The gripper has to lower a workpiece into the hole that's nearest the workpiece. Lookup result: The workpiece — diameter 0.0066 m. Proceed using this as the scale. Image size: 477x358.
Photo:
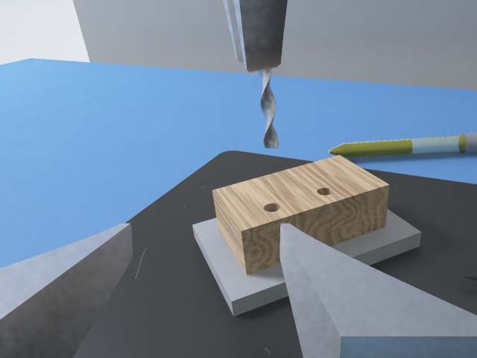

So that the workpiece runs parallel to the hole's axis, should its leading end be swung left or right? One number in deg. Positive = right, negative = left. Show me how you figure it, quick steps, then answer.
Leading end at (271,147)
30 mm back along its center line: (265,77)
If it were straight, that would be at (266,79)
The difference has a component of 0.5 px left
At about 2.46 px/mm, that's 0.5 / 2.46 = 0.2 mm
Its tail end leans asin(0.2 / 30) = 0° that way
Answer: 0
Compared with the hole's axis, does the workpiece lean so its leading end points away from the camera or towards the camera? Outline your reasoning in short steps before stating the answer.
If it were straight, the workpiece would be seen about 67° from end-on
It's seen about 74° from end-on
Its tail end leans 74 - 67 = 7° away from the camera, so its leading end points towards the camera
Answer: towards
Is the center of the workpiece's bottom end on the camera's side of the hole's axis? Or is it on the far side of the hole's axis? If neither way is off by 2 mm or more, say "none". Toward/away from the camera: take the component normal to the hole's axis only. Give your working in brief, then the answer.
Leading end at (271,147), hole at (272,207)
Gap along the axis ≈ 28.9 mm
Pushed straight in, it lands at (275,203)
Its miss has a component of 3.5 px away from the camera
Scale that way ≈ 1.13 px/mm
Offset = 3.5 / 1.13 = 3.1 mm
Answer: far side
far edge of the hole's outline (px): (271,203)
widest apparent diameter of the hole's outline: 16 px
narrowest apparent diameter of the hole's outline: 9 px
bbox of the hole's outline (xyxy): [263, 203, 280, 211]
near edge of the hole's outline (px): (272,211)
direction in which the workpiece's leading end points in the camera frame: [0.11, 0.93, 0.34]
